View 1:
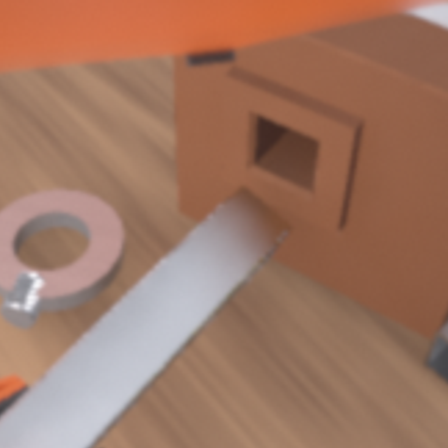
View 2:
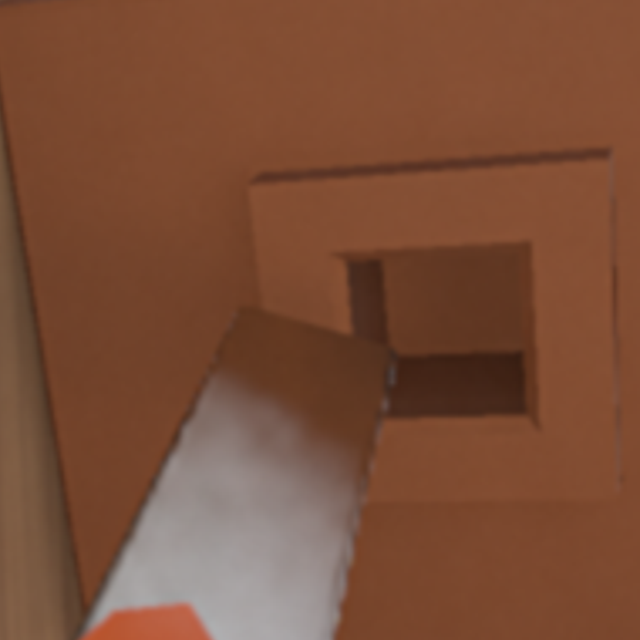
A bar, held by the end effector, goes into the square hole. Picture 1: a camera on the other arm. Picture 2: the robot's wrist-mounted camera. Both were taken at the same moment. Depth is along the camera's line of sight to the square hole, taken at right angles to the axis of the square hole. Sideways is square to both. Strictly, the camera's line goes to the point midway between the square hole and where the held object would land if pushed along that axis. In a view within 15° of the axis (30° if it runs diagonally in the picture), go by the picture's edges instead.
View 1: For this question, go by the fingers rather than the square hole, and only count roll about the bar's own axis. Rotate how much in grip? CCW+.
+21°
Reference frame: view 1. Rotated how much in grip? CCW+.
-21°
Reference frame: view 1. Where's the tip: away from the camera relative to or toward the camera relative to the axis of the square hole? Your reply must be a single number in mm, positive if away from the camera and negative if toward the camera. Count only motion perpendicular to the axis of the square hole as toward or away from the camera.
9.4
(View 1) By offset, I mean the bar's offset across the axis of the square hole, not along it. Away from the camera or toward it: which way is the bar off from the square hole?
away
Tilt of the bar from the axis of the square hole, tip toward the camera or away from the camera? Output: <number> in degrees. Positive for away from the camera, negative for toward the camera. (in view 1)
4
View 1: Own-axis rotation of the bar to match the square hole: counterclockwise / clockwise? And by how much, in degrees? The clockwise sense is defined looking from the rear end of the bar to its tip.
21° counterclockwise
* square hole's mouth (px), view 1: [282, 157]
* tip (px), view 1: [254, 223]
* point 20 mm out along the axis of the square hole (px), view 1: [234, 208]
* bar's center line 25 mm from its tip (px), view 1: [191, 288]
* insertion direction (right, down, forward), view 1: [0.55, -0.67, 0.50]
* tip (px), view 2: [296, 401]
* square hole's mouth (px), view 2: [434, 343]
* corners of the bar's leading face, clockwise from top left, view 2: [237, 302], [400, 349], [352, 497], [197, 451]
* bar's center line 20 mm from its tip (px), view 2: [265, 488]
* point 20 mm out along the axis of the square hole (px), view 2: [401, 421]
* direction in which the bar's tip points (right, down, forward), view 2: [0.22, -0.43, 0.87]
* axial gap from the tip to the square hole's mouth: 12.3 mm
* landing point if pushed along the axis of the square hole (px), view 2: [322, 356]
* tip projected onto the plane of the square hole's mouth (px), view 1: [282, 192]
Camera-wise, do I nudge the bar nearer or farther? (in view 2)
nearer
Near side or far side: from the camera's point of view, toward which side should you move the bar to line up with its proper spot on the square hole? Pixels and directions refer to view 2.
Near side
